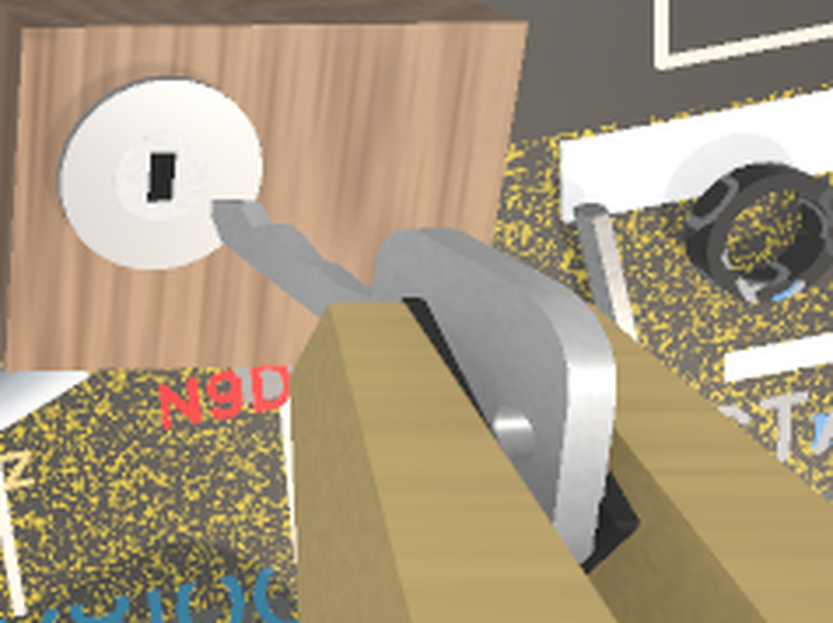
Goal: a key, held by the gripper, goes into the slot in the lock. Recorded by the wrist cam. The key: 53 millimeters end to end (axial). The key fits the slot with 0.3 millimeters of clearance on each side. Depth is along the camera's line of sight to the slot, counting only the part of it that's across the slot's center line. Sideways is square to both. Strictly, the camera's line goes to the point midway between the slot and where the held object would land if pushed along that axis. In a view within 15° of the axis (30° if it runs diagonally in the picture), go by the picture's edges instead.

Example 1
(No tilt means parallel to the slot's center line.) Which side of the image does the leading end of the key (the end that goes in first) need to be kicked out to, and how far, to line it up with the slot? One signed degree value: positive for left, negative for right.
-5°

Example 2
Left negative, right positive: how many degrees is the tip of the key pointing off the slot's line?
-5°

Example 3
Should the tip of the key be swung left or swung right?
It should be swung right.

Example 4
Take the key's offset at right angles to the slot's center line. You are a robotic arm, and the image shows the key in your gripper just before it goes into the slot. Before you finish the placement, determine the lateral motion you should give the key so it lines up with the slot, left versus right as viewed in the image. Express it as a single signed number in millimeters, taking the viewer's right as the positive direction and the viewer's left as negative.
-2.7 mm
